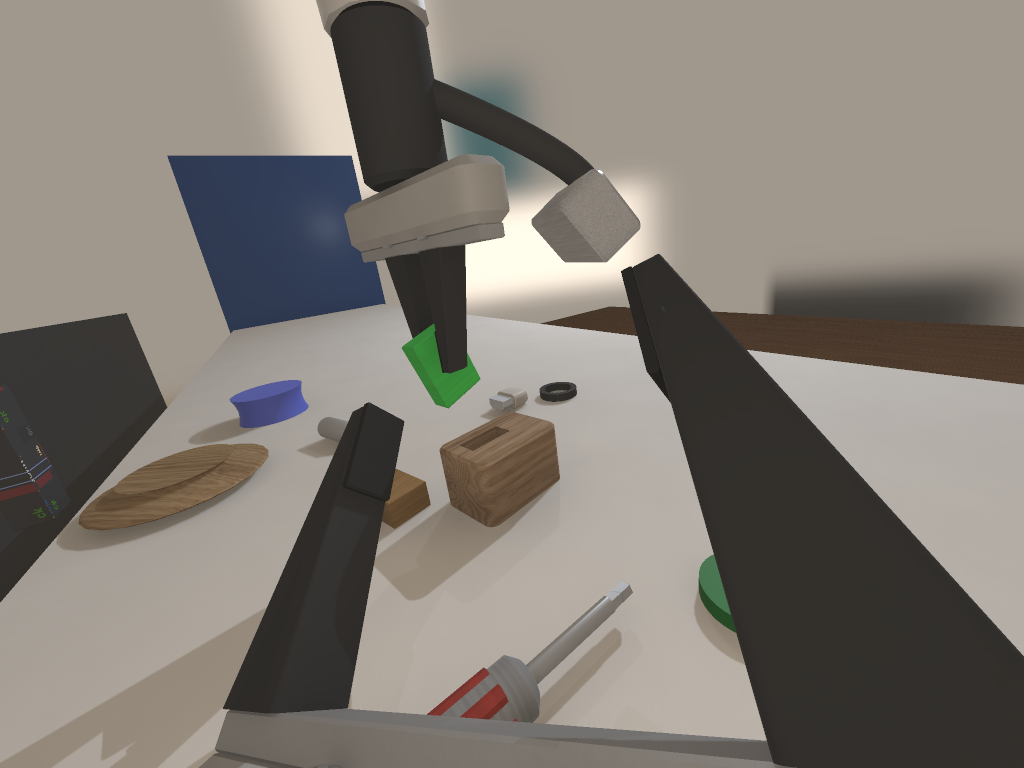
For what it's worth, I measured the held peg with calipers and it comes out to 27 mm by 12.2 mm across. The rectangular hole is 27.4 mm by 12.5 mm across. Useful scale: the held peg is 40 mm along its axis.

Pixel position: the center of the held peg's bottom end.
(458, 392)
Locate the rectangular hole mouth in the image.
(485, 437)
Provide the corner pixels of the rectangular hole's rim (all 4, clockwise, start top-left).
(458, 445), (495, 426), (510, 430), (473, 451)
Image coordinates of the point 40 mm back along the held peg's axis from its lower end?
(426, 333)
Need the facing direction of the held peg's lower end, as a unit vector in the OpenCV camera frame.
[0.36, 0.79, 0.49]
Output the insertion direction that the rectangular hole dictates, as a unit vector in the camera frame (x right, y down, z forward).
[0.13, 0.94, 0.30]
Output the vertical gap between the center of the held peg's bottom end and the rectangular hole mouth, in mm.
22.7 mm
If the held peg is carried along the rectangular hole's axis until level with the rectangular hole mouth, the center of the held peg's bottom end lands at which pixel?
(465, 428)
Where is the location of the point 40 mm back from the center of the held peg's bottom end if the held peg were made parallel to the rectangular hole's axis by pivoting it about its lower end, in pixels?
(446, 324)
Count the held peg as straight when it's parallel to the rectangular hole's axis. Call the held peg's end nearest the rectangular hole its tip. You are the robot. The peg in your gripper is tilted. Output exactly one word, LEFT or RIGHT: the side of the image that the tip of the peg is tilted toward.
RIGHT
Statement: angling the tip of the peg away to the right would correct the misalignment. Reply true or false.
false
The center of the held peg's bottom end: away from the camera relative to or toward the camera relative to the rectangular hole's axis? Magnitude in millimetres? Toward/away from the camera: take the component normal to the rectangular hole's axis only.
Away, 18.1 mm
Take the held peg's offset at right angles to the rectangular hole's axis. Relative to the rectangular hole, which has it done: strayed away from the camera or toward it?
away
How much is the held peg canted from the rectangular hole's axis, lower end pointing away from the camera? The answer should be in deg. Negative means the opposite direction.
+11.1
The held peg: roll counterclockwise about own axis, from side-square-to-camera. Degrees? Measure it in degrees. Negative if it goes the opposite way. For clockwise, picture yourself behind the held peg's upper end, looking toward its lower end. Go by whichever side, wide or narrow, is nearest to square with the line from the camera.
+26.7
